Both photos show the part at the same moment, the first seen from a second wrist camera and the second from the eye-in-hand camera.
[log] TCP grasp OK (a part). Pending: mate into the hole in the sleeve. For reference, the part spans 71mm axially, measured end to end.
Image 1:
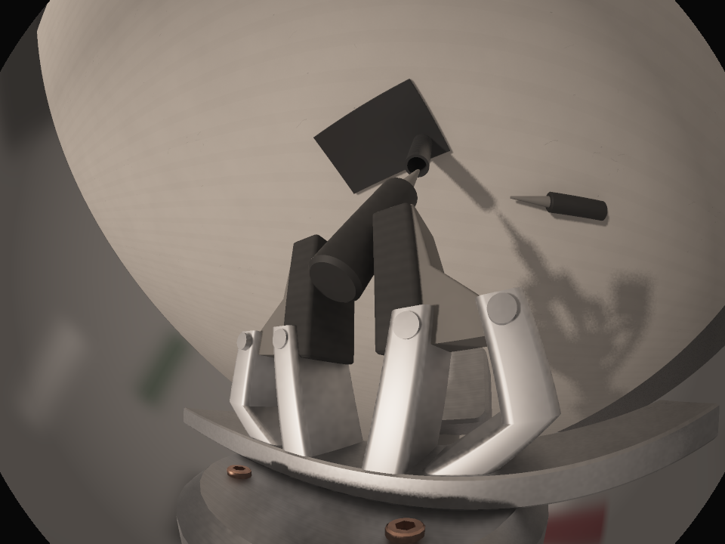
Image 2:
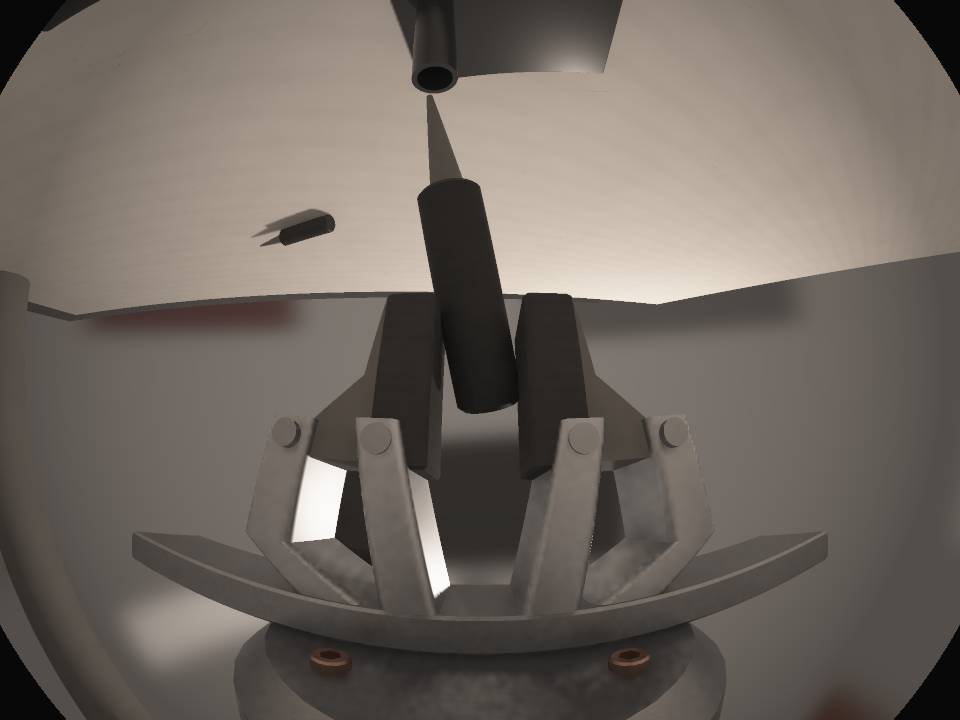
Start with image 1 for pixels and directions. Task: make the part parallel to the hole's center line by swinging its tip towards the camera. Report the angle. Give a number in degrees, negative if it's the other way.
1
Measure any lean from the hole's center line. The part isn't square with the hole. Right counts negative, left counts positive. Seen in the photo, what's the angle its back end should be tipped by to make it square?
-9°
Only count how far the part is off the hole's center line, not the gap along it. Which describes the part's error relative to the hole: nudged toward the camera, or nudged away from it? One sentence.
It's nudged toward the camera.
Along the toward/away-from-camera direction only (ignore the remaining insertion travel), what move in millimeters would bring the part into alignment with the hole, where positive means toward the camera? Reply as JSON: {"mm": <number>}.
{"mm": -0.7}
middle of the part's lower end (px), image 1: [418, 170]
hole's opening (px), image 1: [416, 166]
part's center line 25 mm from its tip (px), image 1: [400, 193]
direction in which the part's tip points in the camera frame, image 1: [0.42, -0.63, 0.66]
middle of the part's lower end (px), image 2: [429, 96]
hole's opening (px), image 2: [434, 78]
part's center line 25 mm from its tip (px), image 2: [447, 185]
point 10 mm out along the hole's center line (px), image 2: [434, 105]
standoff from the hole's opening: 6.6 mm
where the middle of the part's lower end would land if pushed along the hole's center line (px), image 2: [429, 79]
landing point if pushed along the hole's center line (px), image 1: [419, 165]
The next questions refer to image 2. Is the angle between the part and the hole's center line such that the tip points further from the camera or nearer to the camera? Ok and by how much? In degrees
5 degrees nearer
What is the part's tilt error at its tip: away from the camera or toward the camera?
The tip is off by 5° toward the camera.
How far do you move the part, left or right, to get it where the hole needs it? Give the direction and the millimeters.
1.2 mm right
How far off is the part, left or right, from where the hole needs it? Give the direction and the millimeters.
1.2 mm left
